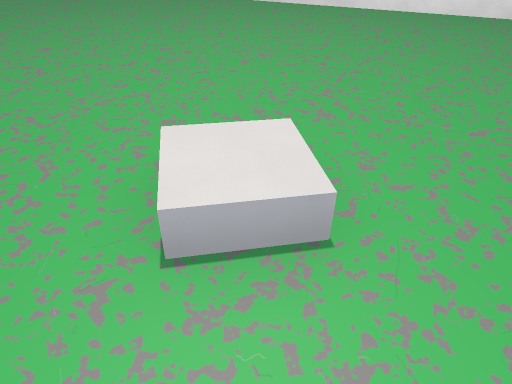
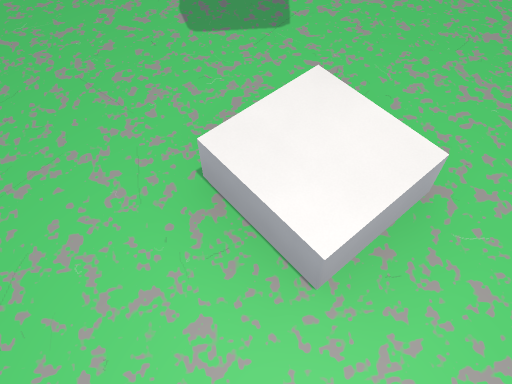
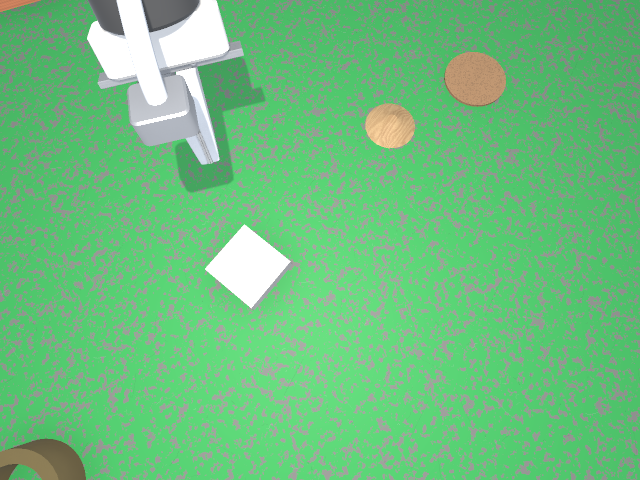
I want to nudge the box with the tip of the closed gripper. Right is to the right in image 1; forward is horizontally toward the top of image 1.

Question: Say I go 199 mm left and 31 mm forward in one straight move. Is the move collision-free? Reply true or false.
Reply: true
